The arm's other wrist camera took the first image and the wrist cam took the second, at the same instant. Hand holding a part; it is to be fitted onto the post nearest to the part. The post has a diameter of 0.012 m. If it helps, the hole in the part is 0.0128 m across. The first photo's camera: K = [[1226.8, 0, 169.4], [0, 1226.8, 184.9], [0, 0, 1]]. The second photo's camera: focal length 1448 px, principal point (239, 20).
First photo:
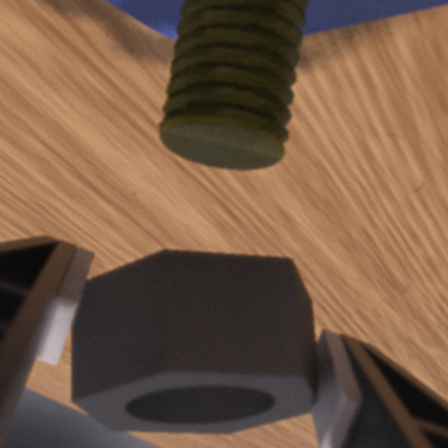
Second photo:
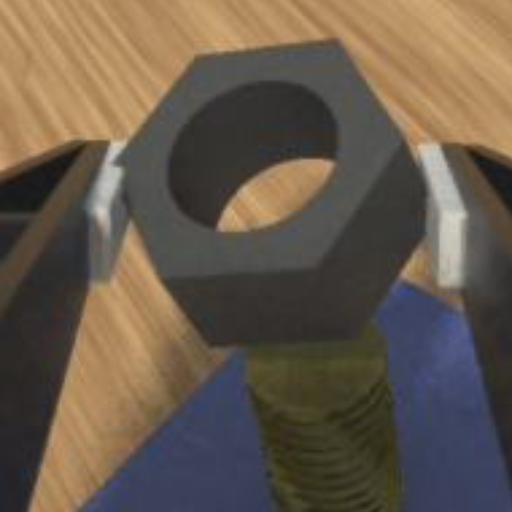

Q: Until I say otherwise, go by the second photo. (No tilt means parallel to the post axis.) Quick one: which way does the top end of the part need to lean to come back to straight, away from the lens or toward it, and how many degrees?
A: Away from the lens, 7°
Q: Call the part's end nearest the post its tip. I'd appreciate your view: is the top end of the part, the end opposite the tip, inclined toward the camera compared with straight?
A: Yes
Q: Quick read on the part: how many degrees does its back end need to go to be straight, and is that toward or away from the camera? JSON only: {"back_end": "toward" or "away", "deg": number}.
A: {"back_end": "away", "deg": 7}
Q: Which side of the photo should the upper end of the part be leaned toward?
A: The right.
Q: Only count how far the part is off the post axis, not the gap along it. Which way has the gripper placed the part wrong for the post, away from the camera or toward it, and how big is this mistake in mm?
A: Away from the camera, 1.2 mm.
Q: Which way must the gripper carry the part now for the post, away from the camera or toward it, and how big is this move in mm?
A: Toward the camera, 1.2 mm.
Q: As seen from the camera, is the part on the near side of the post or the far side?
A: far
